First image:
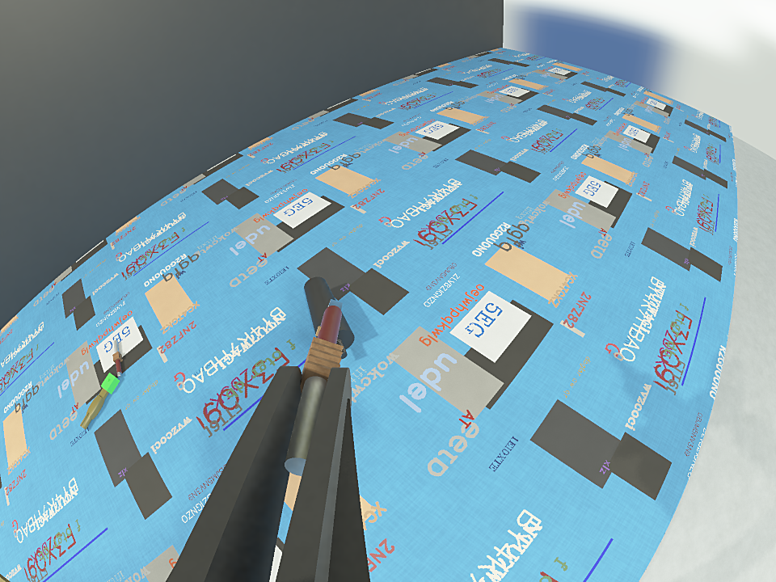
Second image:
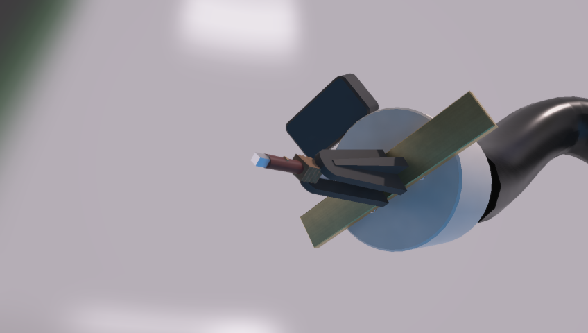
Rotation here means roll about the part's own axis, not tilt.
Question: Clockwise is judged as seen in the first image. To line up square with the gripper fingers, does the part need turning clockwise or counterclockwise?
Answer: Counterclockwise

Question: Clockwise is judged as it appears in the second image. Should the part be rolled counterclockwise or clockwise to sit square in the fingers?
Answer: Clockwise
